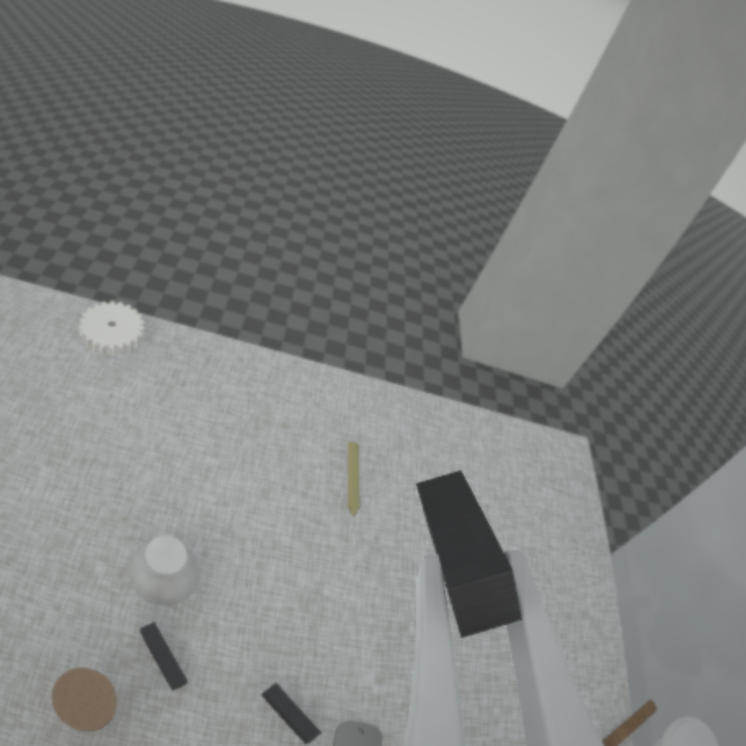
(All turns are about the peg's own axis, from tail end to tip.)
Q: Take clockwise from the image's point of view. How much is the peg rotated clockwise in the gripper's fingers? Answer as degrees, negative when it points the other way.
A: -17

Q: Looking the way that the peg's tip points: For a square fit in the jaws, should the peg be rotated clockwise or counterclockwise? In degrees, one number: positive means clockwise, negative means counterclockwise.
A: 17

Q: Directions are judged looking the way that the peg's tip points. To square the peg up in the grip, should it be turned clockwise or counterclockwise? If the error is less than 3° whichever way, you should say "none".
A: clockwise

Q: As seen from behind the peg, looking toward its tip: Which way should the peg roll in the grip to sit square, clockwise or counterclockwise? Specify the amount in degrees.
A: clockwise, 17°
